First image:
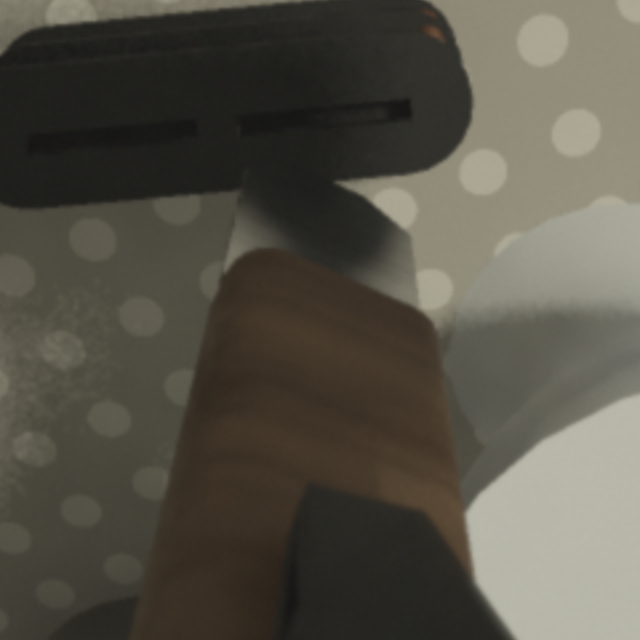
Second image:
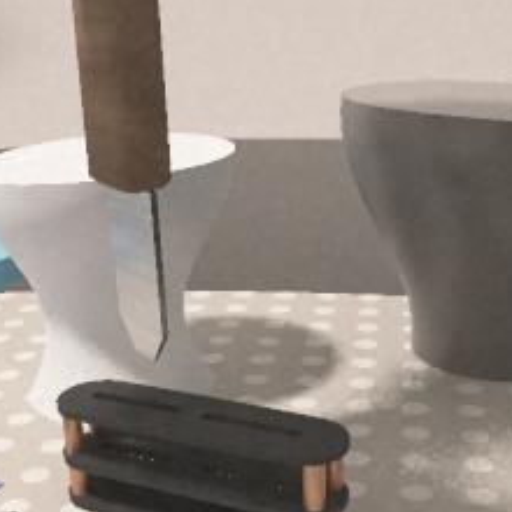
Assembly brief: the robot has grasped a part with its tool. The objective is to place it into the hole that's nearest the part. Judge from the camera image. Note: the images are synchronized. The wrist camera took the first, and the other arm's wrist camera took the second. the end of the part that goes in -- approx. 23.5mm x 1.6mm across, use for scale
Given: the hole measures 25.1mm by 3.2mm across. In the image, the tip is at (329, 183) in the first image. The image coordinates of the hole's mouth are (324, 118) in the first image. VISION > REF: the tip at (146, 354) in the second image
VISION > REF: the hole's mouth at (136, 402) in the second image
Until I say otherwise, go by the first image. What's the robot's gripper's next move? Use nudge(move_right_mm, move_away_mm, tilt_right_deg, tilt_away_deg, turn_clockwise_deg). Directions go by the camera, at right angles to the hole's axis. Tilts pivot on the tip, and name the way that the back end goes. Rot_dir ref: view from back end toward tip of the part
nudge(-1.4, -6.0, 0, 1, -31)
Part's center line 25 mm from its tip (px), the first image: (326, 256)
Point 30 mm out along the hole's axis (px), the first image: (318, 194)
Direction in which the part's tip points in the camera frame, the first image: [-0.02, -0.50, 0.87]
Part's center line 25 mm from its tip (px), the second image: (136, 256)
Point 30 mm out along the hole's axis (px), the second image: (126, 284)
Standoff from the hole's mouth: 1.02 cm
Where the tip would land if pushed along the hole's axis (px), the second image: (149, 392)
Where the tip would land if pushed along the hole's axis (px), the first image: (331, 158)
